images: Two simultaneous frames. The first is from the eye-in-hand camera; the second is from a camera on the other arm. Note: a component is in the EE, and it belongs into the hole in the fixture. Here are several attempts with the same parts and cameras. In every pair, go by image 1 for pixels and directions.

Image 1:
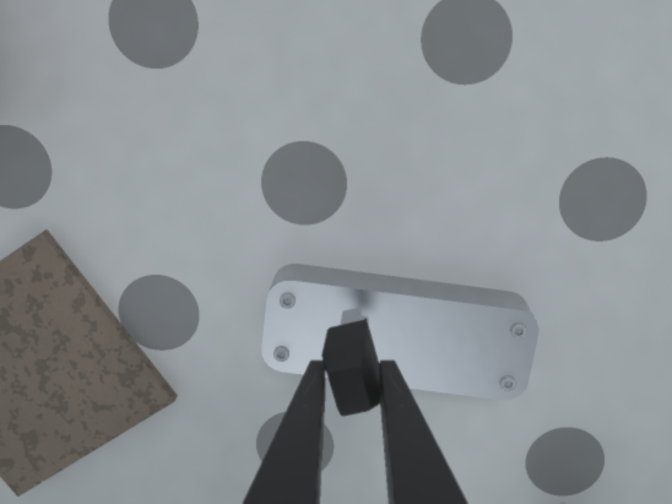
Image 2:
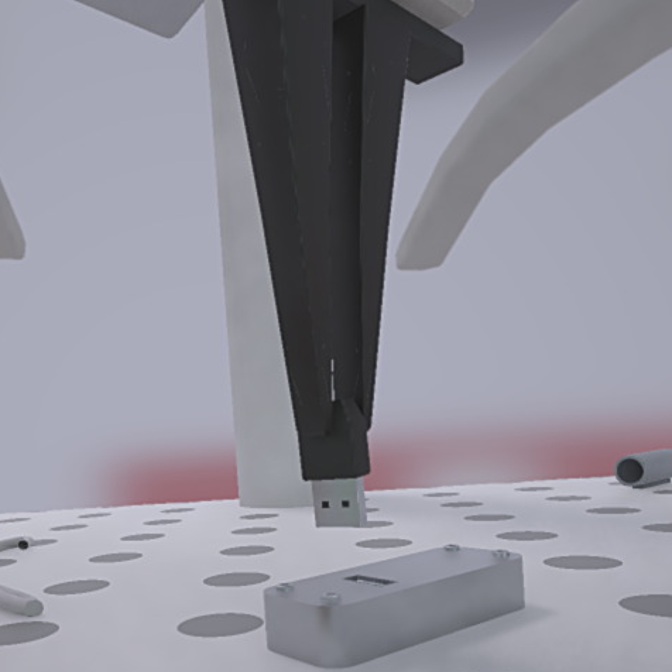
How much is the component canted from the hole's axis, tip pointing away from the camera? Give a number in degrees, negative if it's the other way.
+1.0
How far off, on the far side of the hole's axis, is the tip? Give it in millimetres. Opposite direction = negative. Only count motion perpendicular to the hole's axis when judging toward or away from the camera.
-8.0
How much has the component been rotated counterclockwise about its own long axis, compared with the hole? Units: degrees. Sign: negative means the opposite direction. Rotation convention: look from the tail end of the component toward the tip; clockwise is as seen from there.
+22.3
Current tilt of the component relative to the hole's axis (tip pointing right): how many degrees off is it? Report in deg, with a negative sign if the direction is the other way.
+2.1
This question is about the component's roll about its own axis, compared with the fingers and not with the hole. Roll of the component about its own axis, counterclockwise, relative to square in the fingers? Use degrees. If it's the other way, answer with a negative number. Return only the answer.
+15.0

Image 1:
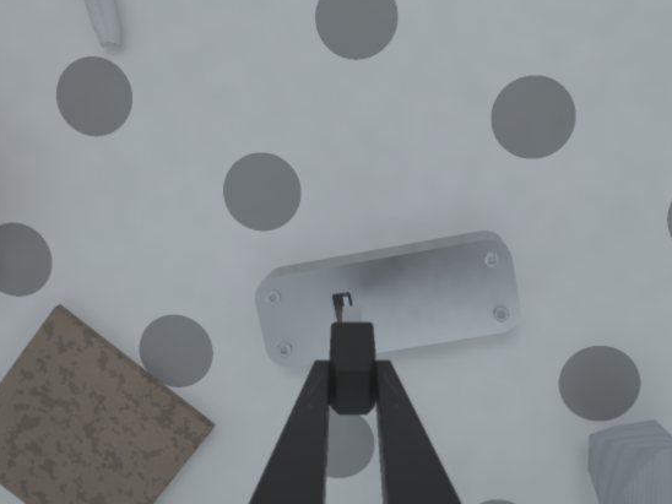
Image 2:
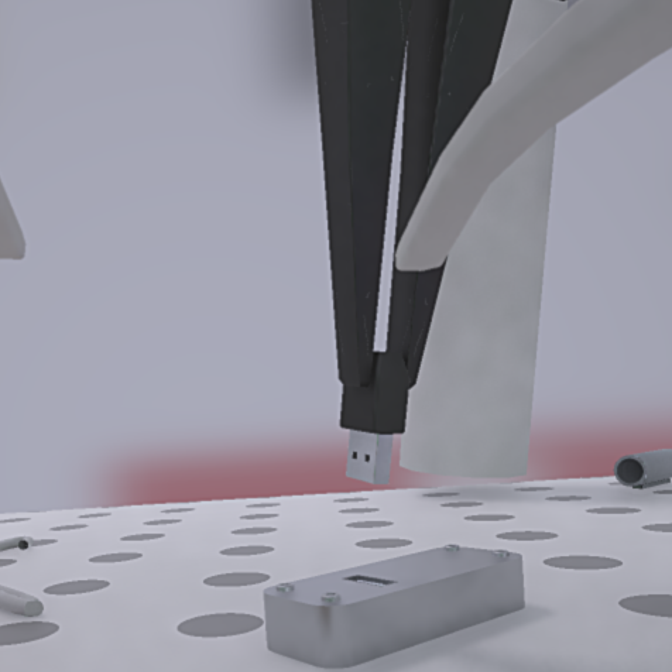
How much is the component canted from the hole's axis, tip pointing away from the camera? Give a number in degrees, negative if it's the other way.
-5.5
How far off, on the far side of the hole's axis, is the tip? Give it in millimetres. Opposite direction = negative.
-4.8
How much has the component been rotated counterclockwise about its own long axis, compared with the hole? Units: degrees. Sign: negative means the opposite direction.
-11.8
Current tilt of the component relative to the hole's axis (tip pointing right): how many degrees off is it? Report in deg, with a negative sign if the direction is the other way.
-7.0
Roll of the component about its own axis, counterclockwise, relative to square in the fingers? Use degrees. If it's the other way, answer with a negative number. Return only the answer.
0.0

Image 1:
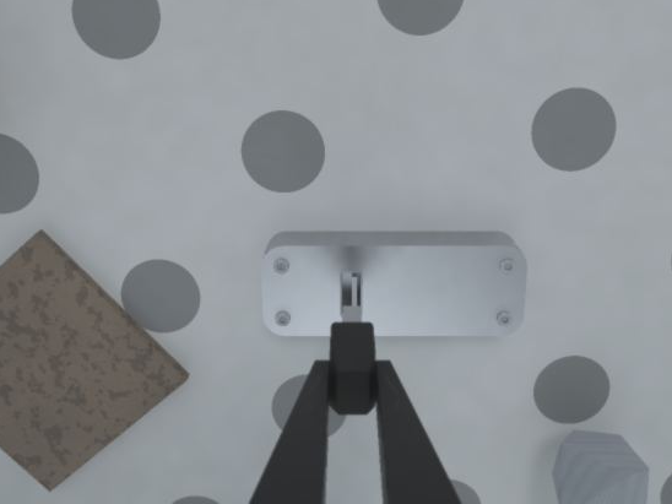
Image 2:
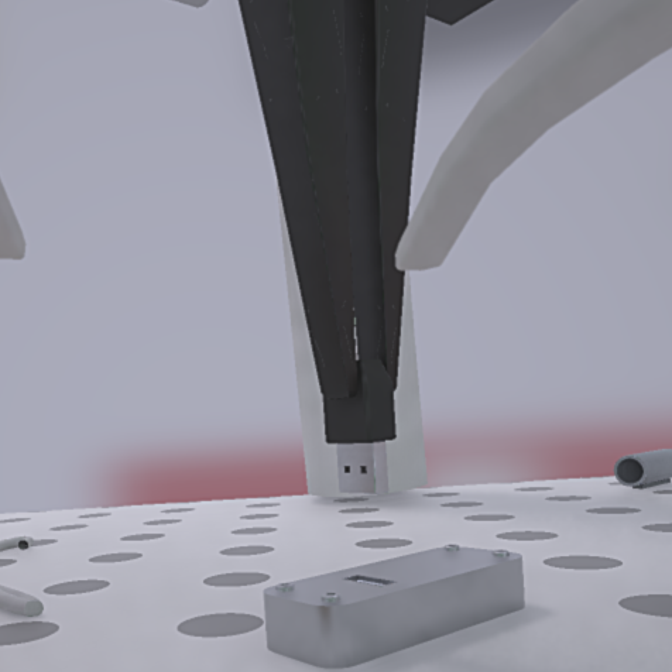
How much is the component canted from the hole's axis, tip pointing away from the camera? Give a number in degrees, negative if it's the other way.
0.0
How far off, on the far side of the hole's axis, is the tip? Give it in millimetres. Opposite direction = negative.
0.0
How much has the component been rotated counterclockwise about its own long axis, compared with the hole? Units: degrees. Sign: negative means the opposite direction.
0.0
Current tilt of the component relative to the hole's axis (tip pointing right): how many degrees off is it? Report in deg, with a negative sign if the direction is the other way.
0.0
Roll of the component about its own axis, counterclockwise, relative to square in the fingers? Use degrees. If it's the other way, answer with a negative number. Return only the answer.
0.0

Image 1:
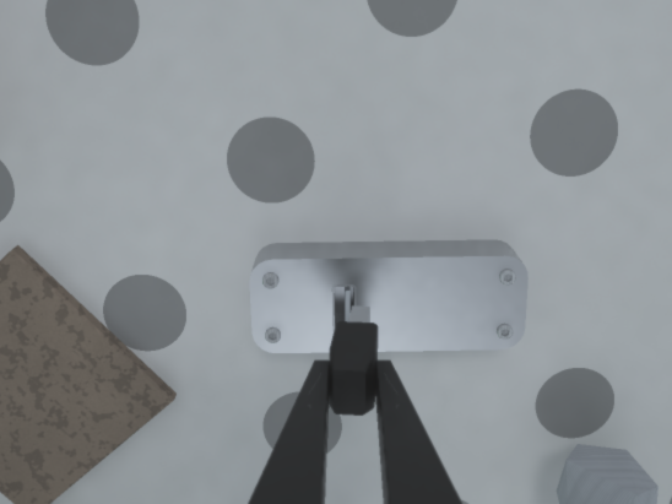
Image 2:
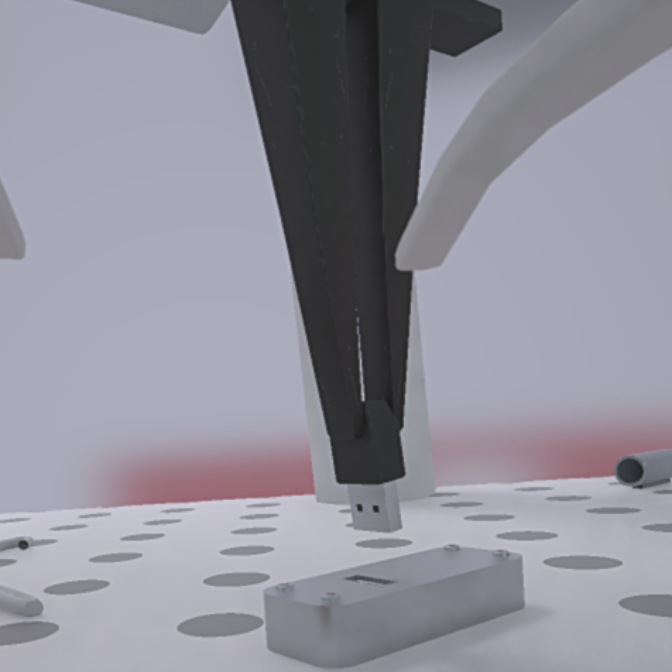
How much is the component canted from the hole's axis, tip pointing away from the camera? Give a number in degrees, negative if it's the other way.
+0.5
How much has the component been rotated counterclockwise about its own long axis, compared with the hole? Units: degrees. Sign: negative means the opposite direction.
-0.6
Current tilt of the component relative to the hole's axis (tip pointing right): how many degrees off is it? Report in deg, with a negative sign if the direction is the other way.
+6.3
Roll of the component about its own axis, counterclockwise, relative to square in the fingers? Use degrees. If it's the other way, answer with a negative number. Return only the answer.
0.0
